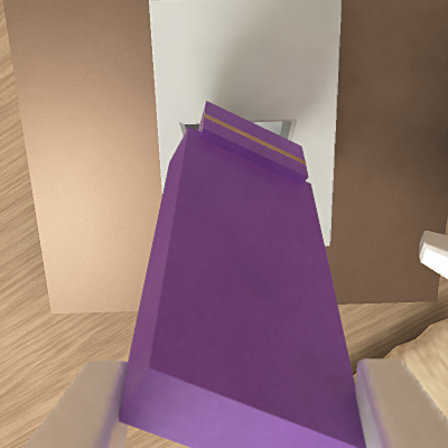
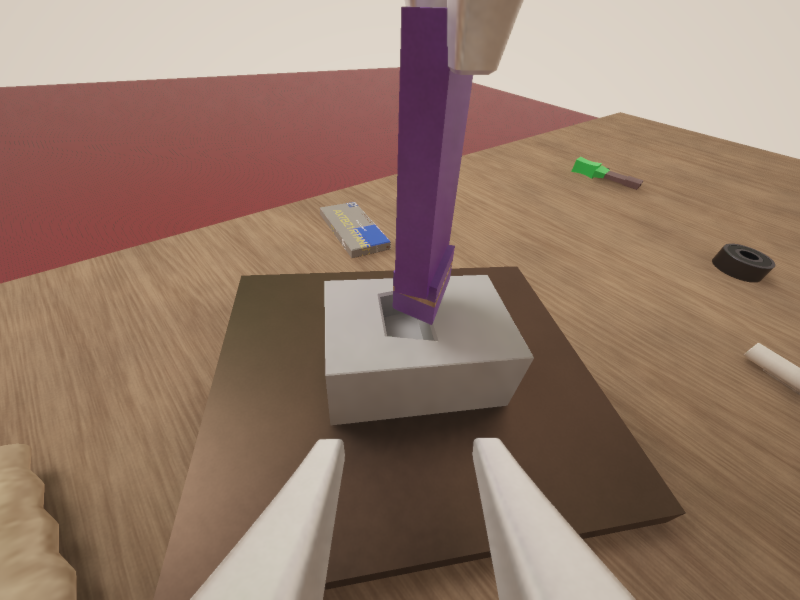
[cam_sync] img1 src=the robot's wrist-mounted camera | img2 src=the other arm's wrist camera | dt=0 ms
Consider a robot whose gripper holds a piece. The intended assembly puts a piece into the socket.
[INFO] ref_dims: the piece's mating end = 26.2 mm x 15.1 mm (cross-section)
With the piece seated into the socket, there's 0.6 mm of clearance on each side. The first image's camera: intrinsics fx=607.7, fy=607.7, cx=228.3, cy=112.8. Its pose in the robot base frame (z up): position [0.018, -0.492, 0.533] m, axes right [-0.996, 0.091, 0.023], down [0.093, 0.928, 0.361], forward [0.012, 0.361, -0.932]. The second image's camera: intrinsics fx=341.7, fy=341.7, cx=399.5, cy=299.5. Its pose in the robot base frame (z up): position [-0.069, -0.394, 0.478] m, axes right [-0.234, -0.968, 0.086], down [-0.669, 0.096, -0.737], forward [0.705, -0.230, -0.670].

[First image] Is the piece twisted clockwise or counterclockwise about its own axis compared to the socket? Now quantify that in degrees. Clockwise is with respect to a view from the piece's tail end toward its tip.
29° clockwise

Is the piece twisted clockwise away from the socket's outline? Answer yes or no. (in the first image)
Yes

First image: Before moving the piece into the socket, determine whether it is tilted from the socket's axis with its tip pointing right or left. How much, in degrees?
2° right

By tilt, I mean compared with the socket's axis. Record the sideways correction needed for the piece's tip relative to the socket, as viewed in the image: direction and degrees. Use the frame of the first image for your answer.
Left, 2°

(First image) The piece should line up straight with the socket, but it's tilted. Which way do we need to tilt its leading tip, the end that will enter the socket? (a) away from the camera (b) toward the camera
a

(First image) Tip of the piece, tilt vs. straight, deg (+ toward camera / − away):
3°

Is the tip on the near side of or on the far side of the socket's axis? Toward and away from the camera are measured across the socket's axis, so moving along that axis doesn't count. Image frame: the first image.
near side

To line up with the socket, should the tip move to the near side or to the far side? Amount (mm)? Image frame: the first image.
5 mm to the far side
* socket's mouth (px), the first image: (238, 153)
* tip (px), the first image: (240, 146)
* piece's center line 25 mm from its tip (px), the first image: (241, 201)
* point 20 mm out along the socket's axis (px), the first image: (242, 190)
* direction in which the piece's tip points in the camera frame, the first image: [0.01, -0.41, 0.91]
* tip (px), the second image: (421, 297)
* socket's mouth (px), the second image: (405, 312)
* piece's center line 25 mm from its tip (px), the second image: (426, 237)
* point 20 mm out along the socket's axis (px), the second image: (410, 269)
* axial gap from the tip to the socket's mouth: 7 mm
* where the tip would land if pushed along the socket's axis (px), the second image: (418, 311)
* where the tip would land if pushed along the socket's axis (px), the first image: (239, 134)
